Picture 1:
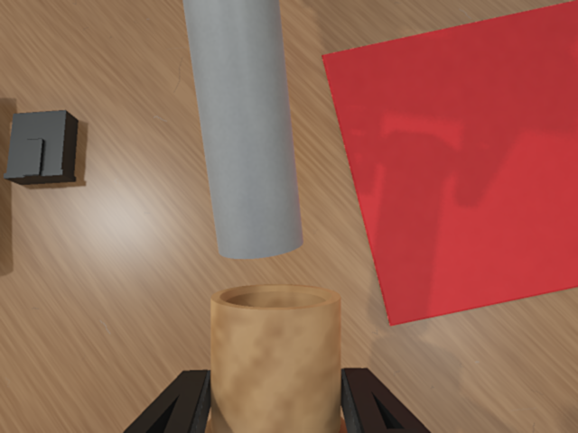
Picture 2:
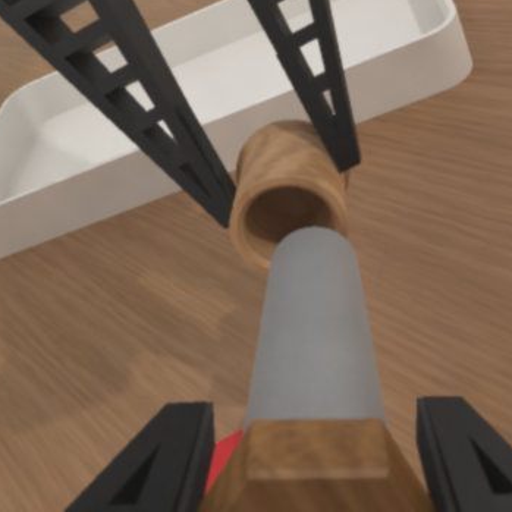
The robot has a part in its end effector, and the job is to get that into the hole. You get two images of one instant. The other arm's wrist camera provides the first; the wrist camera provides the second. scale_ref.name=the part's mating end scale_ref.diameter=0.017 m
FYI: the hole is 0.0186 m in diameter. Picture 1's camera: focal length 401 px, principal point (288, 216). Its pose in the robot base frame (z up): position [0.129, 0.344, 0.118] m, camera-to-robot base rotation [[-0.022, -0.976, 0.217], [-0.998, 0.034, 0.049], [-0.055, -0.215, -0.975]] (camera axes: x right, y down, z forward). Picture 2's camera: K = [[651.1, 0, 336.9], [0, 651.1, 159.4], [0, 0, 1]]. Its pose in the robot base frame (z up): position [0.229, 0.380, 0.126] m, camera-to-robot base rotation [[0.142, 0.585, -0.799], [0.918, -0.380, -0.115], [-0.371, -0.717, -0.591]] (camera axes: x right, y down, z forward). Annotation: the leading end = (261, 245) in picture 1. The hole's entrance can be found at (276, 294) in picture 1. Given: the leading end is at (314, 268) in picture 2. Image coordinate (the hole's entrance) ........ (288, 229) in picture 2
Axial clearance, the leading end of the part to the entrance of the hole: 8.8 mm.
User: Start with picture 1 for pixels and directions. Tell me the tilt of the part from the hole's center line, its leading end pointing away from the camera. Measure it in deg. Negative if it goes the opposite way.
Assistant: 11
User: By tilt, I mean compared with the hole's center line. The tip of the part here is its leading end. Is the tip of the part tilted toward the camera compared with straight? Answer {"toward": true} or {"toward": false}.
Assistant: {"toward": false}
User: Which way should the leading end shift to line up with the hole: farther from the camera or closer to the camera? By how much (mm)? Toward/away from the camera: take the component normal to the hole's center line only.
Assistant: 6 mm closer
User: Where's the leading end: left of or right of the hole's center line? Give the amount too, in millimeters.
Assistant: 3 mm left
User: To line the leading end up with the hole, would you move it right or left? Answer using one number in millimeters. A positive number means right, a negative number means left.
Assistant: 3
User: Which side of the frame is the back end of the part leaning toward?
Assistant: Left
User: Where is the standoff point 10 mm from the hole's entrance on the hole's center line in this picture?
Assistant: (276, 241)
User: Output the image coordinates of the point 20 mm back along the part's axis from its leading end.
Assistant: (249, 145)
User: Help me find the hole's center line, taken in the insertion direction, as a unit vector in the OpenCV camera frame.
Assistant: [0.00, 1.00, 0.00]
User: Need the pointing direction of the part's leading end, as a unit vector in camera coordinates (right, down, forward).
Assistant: [0.10, 0.98, 0.19]
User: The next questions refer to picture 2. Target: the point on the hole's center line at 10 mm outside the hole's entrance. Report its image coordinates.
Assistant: (286, 257)
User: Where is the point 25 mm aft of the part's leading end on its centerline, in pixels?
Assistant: (314, 331)
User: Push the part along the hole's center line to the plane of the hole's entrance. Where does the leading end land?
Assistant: (314, 243)
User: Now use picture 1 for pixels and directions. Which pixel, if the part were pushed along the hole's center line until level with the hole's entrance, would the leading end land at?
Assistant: (261, 289)
